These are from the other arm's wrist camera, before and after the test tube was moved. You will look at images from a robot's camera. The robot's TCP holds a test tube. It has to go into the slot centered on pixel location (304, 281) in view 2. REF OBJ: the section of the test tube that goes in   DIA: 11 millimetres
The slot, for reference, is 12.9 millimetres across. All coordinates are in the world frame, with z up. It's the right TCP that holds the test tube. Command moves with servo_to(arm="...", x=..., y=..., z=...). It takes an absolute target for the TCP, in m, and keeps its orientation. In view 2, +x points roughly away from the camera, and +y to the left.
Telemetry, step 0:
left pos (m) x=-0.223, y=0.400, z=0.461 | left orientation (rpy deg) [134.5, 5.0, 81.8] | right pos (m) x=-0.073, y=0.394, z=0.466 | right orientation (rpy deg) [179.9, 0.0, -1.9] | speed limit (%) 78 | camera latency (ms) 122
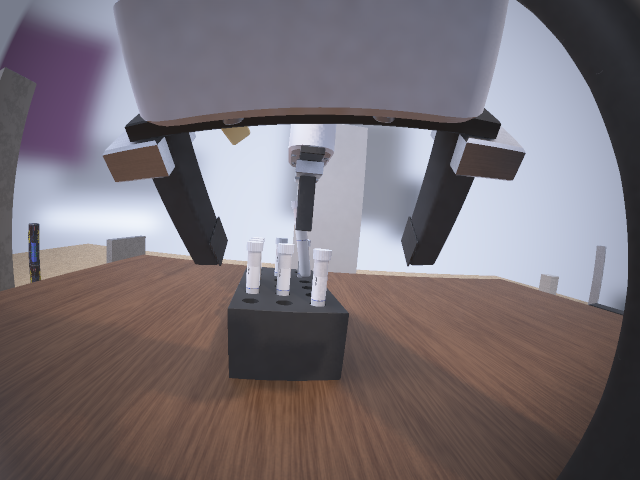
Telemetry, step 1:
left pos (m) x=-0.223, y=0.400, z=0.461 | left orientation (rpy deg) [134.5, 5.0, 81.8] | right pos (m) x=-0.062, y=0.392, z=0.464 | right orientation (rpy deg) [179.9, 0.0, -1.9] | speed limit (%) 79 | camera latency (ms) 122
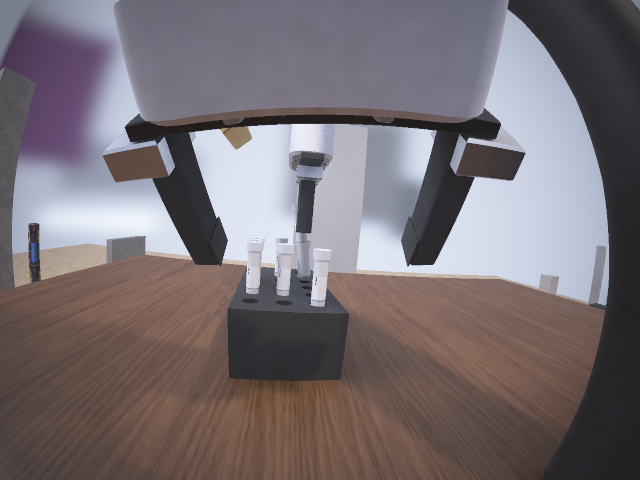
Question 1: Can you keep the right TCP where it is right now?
servo_to(arm="right", x=-0.062, y=0.392, z=0.464)
